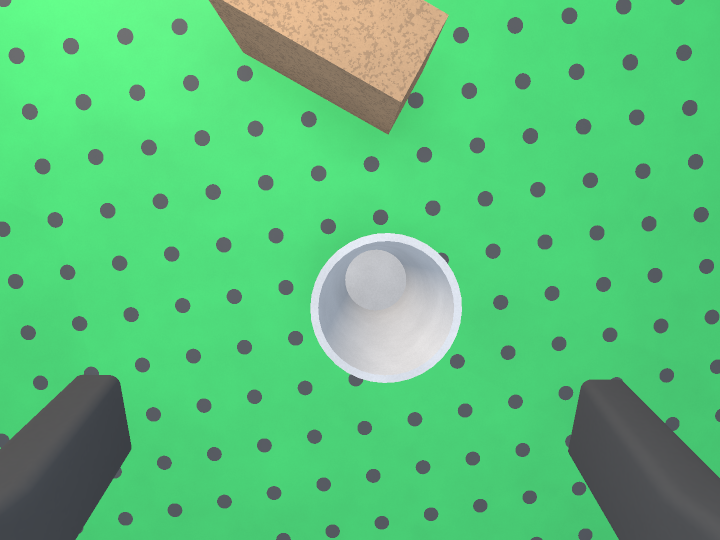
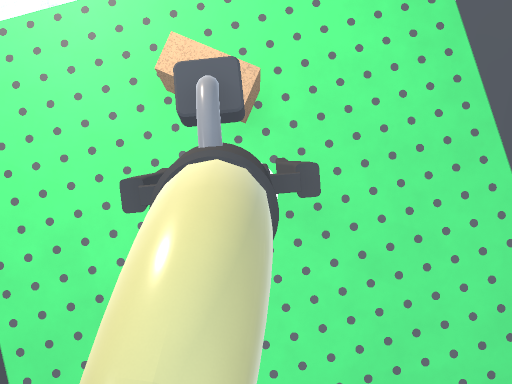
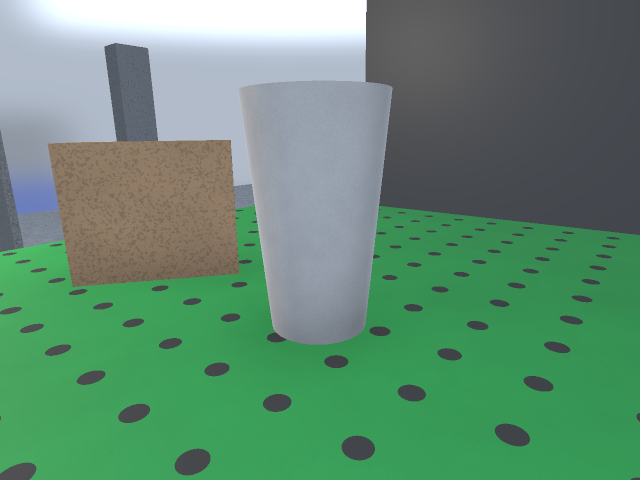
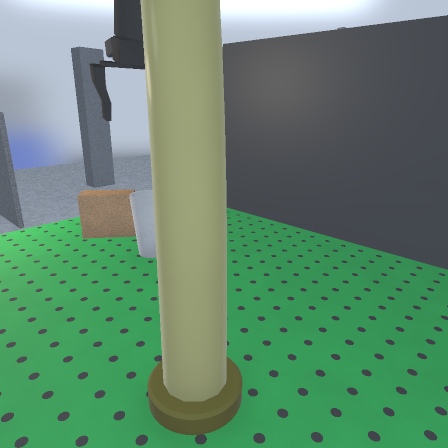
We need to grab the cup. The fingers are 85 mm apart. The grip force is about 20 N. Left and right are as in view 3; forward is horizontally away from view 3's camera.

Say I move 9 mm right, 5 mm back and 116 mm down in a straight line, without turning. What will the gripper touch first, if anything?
Nothing
